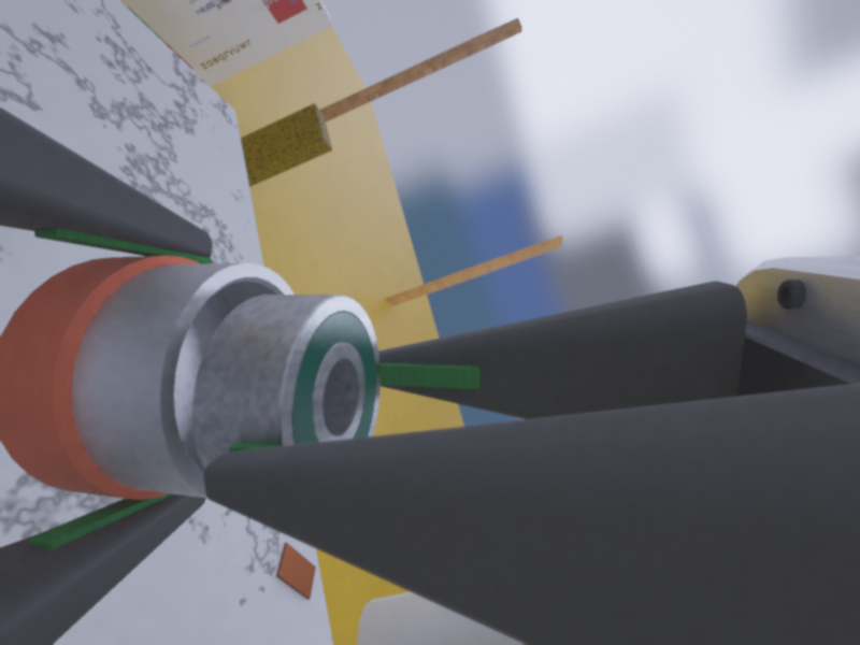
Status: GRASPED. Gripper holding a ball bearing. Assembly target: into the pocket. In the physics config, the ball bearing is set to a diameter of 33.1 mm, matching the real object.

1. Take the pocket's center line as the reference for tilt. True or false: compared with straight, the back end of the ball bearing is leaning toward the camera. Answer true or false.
true
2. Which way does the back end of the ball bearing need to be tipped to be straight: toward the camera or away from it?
The back end needs to be tipped away from the camera.
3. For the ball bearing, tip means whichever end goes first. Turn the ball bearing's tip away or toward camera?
toward
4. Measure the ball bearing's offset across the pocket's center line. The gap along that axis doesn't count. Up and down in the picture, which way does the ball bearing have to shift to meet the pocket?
Up
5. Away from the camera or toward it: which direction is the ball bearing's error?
Toward the camera.
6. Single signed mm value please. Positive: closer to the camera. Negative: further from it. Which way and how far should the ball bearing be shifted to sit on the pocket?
-1.6
